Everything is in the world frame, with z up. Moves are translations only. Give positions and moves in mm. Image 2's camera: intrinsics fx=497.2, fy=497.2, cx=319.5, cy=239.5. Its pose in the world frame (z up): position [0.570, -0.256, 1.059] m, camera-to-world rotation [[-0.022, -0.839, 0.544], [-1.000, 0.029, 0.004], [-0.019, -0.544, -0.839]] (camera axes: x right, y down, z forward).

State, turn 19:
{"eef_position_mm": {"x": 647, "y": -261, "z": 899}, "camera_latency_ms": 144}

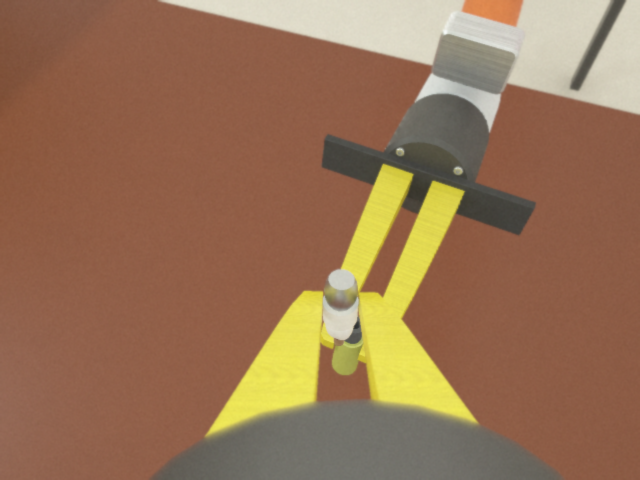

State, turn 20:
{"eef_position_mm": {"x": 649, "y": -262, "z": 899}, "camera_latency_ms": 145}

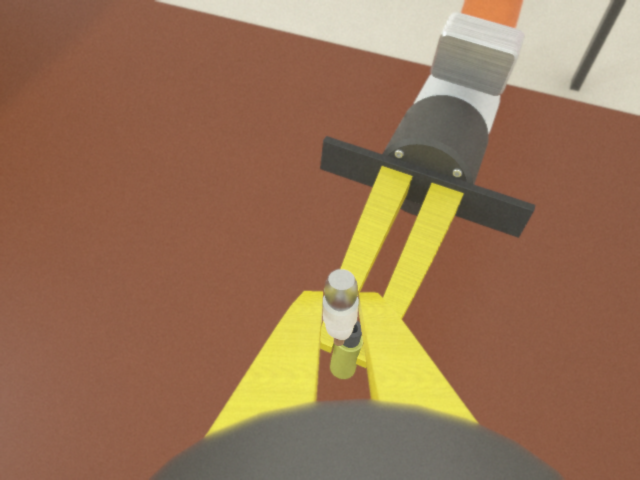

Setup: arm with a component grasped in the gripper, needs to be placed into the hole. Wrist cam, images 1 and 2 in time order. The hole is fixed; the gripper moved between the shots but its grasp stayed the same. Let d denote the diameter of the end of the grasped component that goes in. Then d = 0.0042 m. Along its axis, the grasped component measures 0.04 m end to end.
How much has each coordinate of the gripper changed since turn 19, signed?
{"x": 2, "y": -1, "z": 0}
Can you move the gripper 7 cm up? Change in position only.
{"x": 0, "y": 0, "z": 70}
